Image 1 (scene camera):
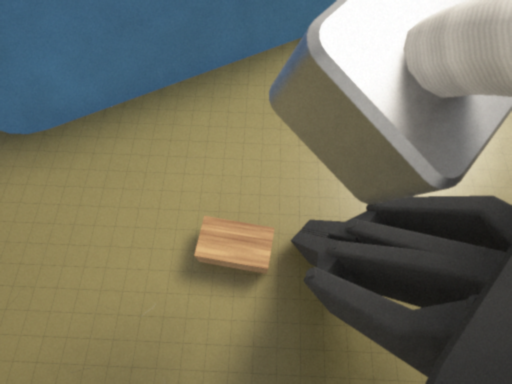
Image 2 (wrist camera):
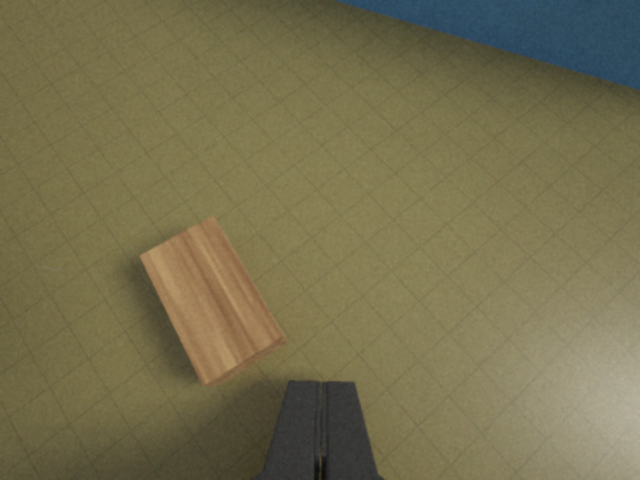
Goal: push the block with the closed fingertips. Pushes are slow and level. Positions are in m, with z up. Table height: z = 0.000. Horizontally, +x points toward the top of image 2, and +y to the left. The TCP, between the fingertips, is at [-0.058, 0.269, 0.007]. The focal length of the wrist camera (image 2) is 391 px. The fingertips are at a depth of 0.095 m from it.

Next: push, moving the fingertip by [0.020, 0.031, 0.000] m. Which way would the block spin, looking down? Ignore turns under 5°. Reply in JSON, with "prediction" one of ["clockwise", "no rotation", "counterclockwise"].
{"prediction": "clockwise"}
